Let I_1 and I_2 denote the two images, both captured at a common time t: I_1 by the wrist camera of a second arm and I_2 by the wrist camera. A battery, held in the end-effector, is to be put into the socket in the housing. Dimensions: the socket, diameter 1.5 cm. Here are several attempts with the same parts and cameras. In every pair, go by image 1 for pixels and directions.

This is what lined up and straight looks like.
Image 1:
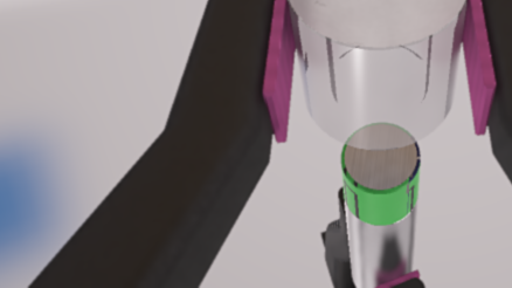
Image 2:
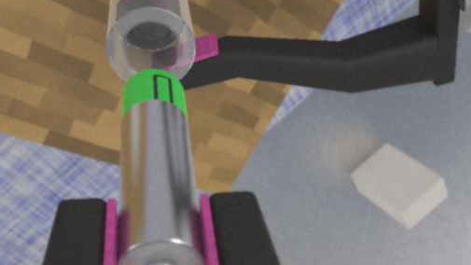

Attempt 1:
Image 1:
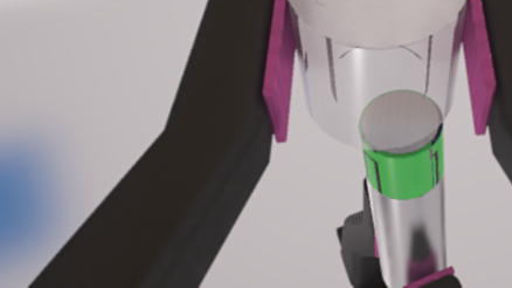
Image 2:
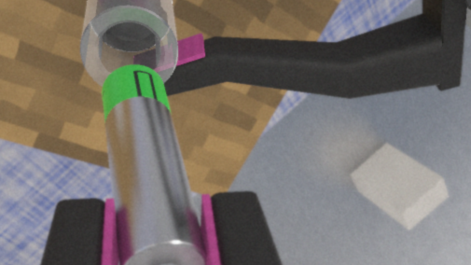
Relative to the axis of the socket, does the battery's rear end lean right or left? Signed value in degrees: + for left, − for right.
-4

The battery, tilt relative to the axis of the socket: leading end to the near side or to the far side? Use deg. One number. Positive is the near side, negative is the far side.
-5

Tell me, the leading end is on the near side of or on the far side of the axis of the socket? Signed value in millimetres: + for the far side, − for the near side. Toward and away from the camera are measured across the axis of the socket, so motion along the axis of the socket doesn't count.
1

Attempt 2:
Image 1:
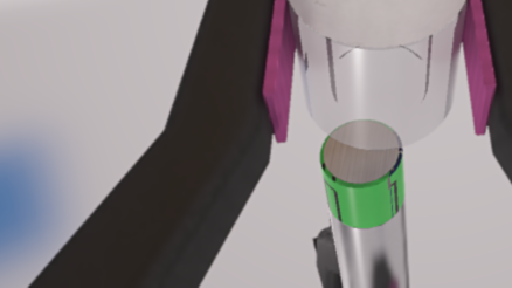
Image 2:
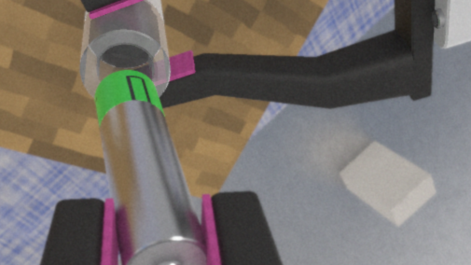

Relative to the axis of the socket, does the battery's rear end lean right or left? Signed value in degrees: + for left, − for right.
-2

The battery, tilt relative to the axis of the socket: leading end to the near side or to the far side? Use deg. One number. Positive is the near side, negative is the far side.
-7

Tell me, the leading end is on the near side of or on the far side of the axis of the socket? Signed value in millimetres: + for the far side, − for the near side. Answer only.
-1

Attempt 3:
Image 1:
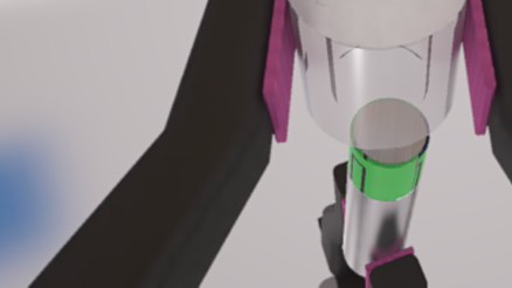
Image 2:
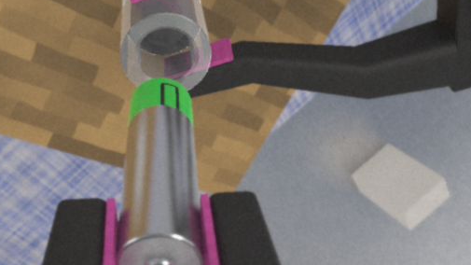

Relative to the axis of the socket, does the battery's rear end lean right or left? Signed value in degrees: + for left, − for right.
4

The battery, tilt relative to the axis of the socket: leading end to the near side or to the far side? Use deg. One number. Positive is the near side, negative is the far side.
1

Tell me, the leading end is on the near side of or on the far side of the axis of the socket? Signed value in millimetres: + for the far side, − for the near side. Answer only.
3
